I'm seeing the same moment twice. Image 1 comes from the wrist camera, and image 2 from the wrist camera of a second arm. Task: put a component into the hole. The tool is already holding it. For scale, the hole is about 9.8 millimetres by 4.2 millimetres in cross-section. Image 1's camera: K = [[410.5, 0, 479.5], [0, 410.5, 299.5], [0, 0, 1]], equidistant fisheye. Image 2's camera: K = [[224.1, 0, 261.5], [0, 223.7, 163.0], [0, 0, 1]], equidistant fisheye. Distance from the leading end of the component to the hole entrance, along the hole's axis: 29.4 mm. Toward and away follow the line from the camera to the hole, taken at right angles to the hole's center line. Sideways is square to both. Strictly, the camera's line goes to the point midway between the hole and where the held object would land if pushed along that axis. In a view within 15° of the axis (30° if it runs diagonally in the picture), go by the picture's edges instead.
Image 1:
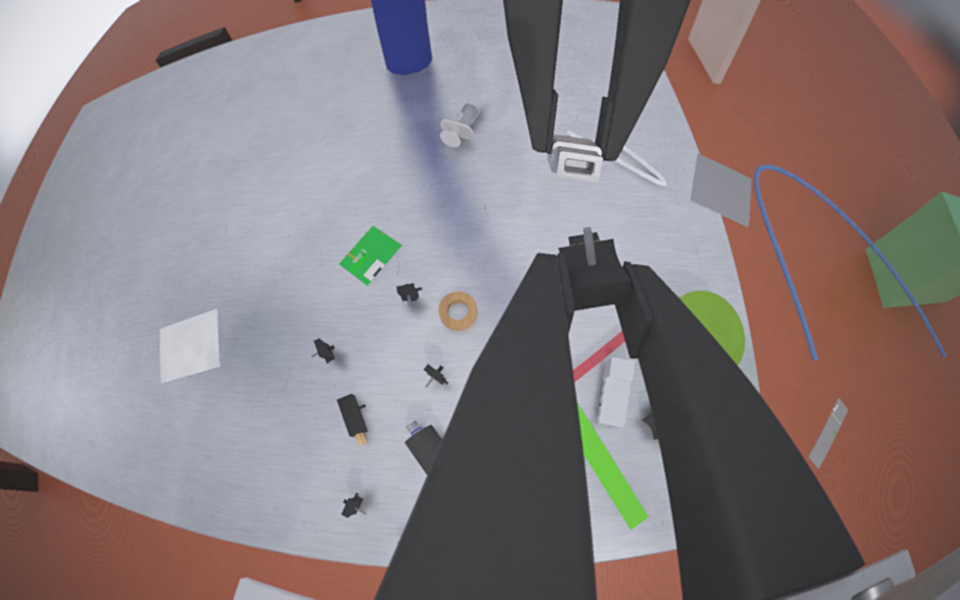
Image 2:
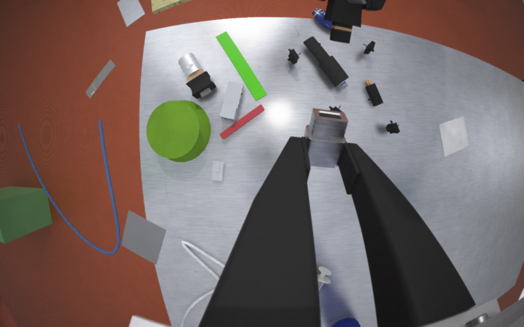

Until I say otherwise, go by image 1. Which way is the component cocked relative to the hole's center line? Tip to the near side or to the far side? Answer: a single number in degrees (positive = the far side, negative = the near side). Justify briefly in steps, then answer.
If it were straight, the component would be seen about 27° from end-on
It's seen about 28° from end-on
Its rear end leans 28 - 27 = 1° to the far side, so its tip points to the near side
=> -1
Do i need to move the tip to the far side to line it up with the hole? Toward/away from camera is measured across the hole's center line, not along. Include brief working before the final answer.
Image 1: tip at (583, 238), hole at (579, 167)
Image 2: tip at (339, 41), hole at (330, 114)
Let g be the gap along the axis, d the offset away from image 1's camera, and s the offset to the right in image 1
s ≈ -8.1 mm
In image 1 it looks 18.2 mm out along the axis: 0.3 g + 0.95 d + 0.09 s = 18.2
In image 2 it looks 32.2 mm out along the axis: 0.9 g + 0.29 d - 0.32 s = 32.2
Solving: g = 29.5 mm, d = 10.6 mm
=> No
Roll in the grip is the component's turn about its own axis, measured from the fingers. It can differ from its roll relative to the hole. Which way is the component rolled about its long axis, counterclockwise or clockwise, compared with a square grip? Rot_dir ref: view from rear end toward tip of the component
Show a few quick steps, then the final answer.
Across its tip, its midline runs from (569, 240) to (597, 236)
Square in the fingers, that would run from (569, 236) to (596, 240)
So it's rolled about 18° counterclockwise
=> Counterclockwise
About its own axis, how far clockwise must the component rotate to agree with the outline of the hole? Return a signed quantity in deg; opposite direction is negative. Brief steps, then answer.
Across its tip, its midline runs from (569, 240) to (597, 236)
Matched to the hole, that would run from (569, 236) to (596, 240)
So it's rolled about 18° counterclockwise
=> 18
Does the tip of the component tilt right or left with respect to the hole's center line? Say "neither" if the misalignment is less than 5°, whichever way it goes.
neither
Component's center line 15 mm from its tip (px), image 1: (590, 265)
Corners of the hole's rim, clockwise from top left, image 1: (566, 159), (594, 163), (592, 174), (564, 171)
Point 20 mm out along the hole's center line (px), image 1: (589, 184)
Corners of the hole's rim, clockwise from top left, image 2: (318, 111), (340, 114), (342, 118), (319, 115)
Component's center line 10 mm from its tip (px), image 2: (343, 19)
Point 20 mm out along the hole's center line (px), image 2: (340, 70)
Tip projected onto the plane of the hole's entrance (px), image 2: (327, 102)
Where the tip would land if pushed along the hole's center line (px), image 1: (570, 203)
